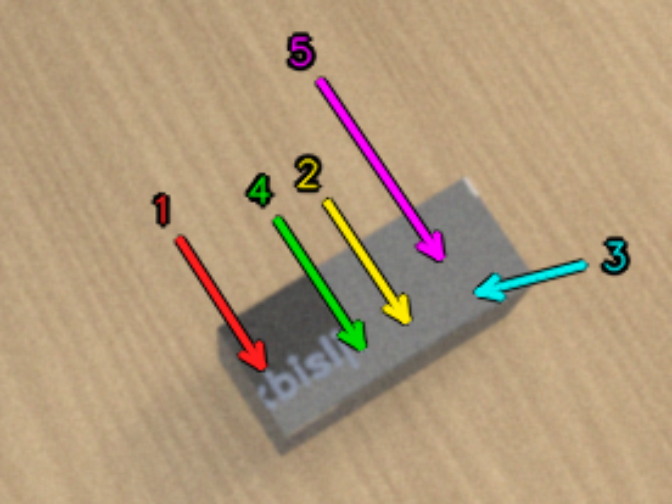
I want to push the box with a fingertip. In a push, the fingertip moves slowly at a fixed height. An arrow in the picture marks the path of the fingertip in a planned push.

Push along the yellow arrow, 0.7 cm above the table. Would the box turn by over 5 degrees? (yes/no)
yes
